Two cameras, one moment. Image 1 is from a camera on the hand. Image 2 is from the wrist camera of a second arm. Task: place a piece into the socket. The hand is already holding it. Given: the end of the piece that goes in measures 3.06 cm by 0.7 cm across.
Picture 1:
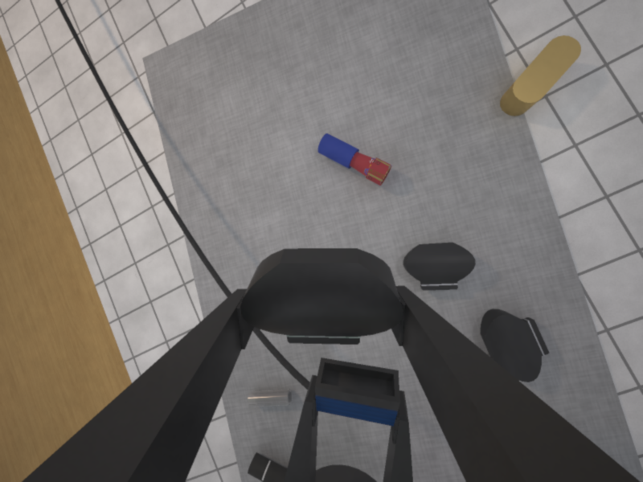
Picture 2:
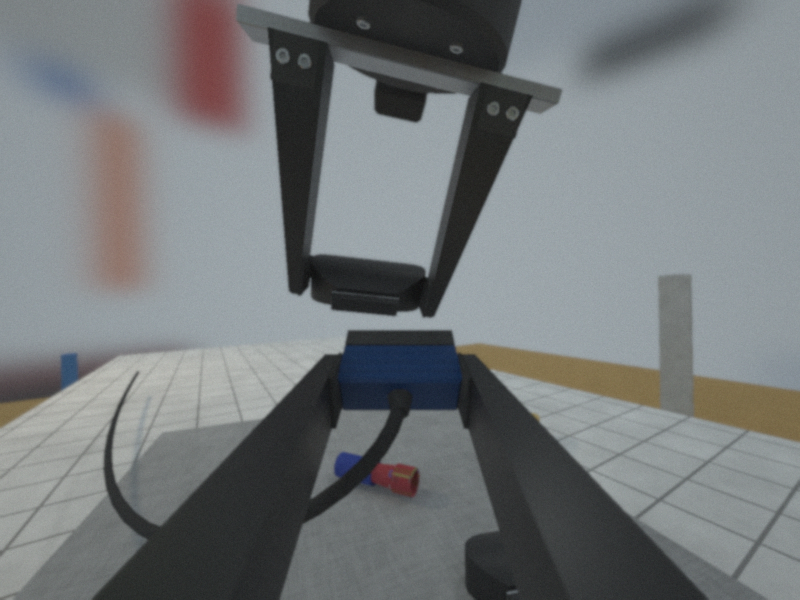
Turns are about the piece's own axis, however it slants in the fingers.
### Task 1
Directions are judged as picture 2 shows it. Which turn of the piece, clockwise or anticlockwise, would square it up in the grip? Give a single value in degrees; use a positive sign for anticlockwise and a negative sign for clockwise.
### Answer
-4
